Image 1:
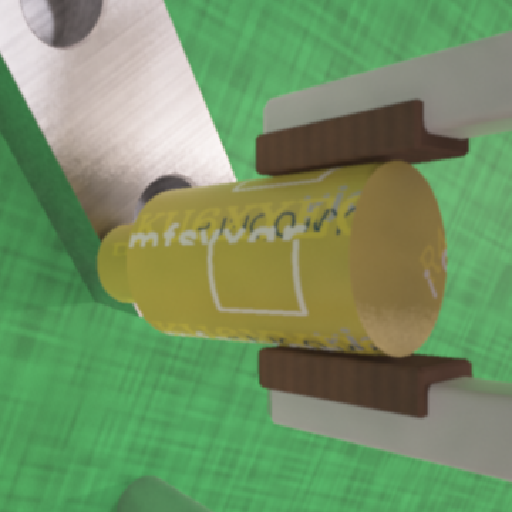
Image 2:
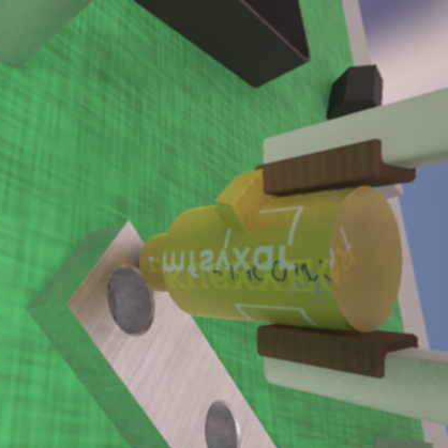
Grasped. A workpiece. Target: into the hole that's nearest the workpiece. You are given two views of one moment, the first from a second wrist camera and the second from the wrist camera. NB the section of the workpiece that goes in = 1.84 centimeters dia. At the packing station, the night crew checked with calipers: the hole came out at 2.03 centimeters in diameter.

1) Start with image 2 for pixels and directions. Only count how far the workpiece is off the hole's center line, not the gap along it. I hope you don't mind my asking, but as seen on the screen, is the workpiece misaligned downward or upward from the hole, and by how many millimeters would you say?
Upward, 9.9 mm

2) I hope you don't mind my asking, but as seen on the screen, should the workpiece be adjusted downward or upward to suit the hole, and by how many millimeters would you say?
Downward, 9.9 mm

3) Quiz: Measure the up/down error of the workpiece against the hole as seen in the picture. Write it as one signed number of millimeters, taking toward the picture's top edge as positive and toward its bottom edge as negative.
+9.9 mm

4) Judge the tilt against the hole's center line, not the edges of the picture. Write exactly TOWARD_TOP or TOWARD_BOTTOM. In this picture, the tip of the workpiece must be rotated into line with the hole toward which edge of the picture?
TOWARD_BOTTOM

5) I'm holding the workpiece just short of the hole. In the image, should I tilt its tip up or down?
Down

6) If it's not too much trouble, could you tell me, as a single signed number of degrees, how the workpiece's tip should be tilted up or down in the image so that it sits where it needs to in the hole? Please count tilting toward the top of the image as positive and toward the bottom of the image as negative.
-9°

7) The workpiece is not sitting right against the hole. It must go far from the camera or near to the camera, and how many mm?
Near to the camera, by 14.5 mm.

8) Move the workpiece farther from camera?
No

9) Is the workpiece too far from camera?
Yes

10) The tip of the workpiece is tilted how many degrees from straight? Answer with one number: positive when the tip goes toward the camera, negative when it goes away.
-8°

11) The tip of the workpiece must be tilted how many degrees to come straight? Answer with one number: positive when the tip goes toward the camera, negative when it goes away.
+8°
